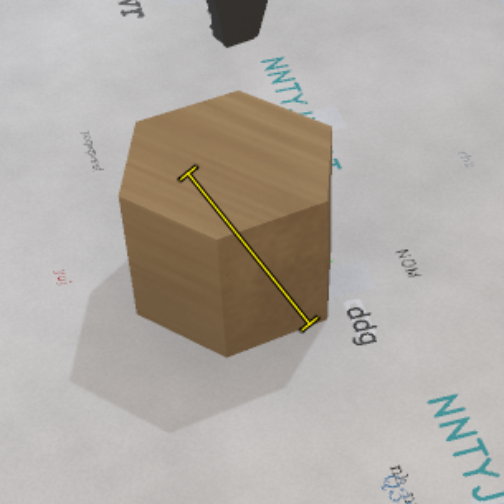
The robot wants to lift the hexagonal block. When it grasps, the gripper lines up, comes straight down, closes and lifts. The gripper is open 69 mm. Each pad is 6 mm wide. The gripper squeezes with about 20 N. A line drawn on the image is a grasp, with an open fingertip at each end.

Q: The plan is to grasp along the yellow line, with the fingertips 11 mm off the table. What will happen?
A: It's held firmly, and lifts cleanly.
